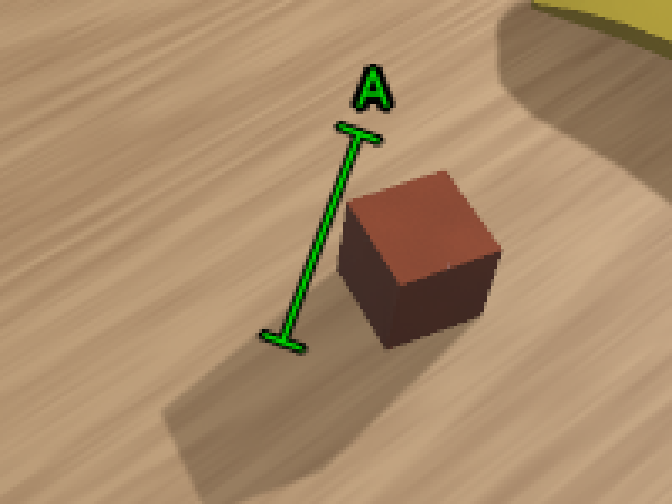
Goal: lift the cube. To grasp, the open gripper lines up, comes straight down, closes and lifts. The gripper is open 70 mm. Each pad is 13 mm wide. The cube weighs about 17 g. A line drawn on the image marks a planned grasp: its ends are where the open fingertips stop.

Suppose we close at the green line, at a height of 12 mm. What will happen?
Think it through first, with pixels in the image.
Open fingertips: [282, 341] and [359, 133]
Way in: clear.
The fingers overlap it by 15 mm from their tips.
They meet a corner or a slope.
That's too steep for friction to hold.
Answer: It slips out as the fingers close.
